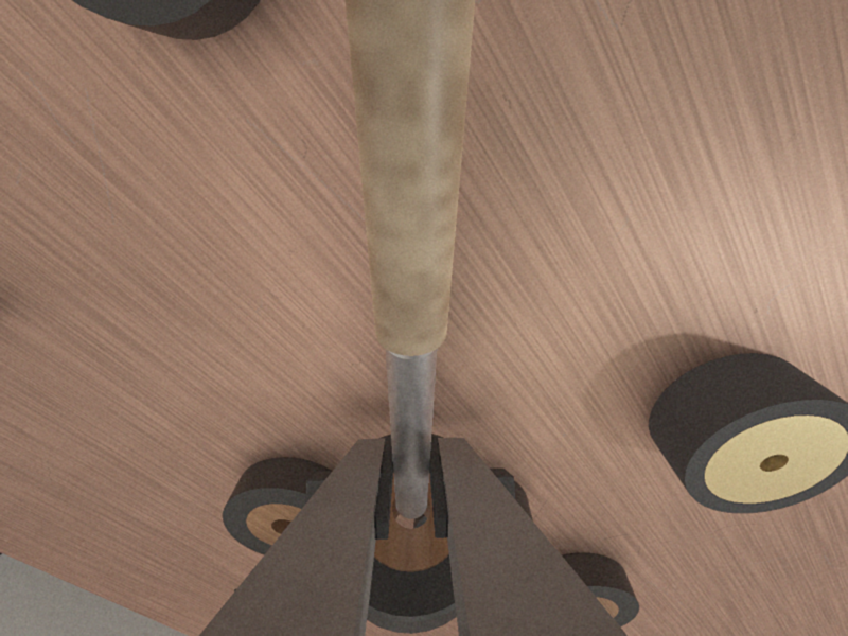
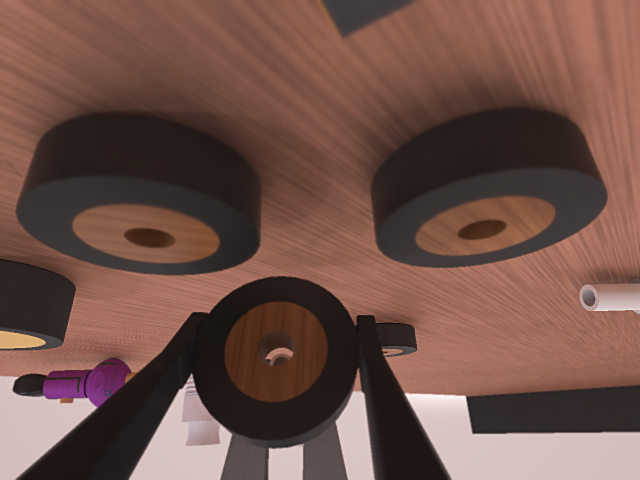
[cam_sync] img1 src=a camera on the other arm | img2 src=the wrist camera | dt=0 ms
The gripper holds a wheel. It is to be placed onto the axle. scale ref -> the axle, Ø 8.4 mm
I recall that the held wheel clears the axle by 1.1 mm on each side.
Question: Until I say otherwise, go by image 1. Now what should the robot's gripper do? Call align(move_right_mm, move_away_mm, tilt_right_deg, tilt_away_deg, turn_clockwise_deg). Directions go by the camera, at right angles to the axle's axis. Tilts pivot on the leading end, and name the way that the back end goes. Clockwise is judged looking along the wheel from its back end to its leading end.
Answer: align(0.0, 0.2, 0, 0, 0)
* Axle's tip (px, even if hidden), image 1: (411, 504)
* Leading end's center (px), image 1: (411, 507)
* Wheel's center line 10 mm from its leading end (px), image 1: (411, 521)
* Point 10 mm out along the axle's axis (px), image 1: (411, 519)
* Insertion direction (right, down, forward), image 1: [0.02, -0.76, -0.65]
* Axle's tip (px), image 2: (281, 364)
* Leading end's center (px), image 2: (280, 364)
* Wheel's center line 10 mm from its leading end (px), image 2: (277, 352)
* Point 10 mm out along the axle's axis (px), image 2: (278, 353)
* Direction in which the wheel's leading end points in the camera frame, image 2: [0.01, 0.59, 0.81]
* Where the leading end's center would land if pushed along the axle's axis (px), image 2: (281, 365)
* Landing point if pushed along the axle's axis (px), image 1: (411, 505)
